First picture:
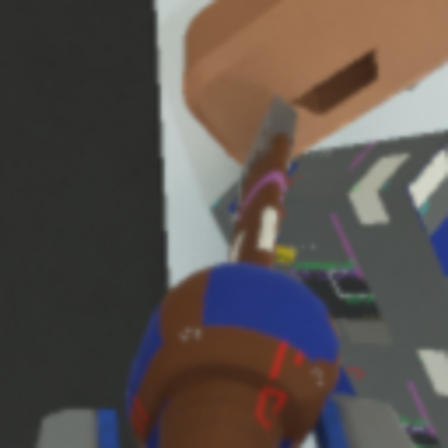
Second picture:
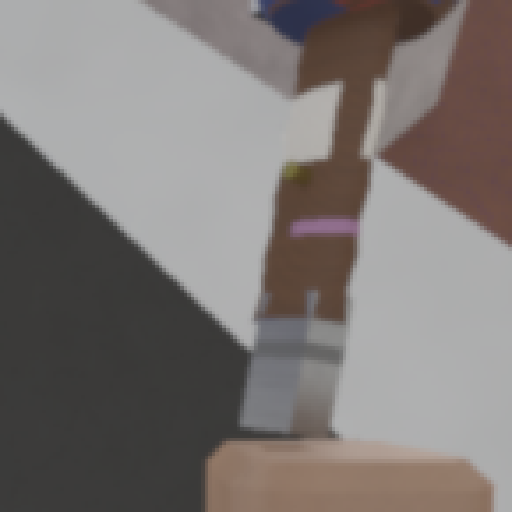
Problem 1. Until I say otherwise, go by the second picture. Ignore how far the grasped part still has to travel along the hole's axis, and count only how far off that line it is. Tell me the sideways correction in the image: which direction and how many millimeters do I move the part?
Right, 1 mm

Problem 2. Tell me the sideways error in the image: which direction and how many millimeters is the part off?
Left, 1 mm

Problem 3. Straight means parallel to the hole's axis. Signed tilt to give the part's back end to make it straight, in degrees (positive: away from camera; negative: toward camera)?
-4°

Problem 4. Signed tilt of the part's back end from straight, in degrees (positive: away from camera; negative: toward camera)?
+4°

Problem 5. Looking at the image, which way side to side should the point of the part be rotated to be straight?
Right

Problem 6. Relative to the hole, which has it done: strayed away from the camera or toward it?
away

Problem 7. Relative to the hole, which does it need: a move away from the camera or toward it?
toward

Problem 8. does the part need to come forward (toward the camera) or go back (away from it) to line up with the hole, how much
forward, 11 mm
